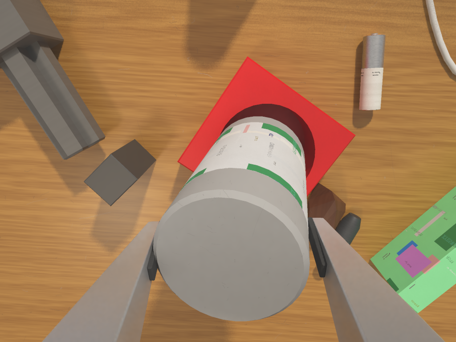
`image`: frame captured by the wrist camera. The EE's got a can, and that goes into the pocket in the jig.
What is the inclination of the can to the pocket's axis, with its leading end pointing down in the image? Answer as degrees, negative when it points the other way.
-8
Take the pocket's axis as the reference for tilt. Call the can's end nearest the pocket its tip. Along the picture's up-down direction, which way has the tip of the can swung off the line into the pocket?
Upward
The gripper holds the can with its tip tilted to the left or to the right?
The tip is tilted to the right.
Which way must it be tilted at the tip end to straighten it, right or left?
left
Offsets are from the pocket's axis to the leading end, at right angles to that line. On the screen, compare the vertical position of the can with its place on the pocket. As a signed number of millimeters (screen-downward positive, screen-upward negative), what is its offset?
+2.7 mm
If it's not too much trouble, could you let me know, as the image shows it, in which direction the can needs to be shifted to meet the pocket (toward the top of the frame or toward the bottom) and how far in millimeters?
Toward the top of the frame, 2.7 mm
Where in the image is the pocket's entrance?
(265, 153)
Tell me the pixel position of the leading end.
(258, 160)
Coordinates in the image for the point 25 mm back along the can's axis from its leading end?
(253, 175)
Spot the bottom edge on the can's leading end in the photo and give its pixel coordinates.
(258, 197)
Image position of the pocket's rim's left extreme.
(216, 153)
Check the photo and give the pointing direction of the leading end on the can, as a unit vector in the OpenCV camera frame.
[0.19, -0.39, 0.90]
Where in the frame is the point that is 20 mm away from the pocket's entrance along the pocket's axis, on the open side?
(268, 160)
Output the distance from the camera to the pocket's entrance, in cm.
22.7 cm
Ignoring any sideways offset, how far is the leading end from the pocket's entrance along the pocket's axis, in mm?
Can't tell exactly when looking along the axis: probably 0 to 21 mm. A side view would settle it.
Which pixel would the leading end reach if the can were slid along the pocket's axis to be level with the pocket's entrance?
(257, 157)
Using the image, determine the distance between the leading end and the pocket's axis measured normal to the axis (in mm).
6.0
